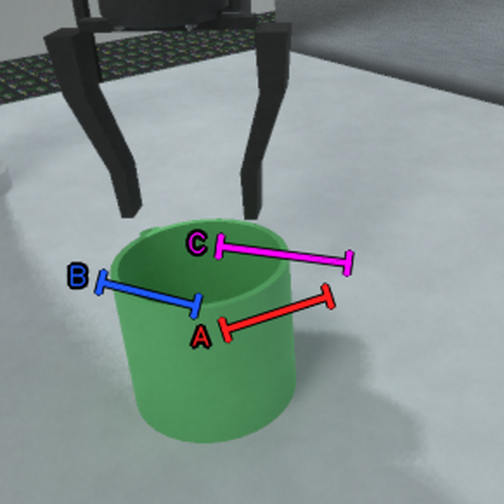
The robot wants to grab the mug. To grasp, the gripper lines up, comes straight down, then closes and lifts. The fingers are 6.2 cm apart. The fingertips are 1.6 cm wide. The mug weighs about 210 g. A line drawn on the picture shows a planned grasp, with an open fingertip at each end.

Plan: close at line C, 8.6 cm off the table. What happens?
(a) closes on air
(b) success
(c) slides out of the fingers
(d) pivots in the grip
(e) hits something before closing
a
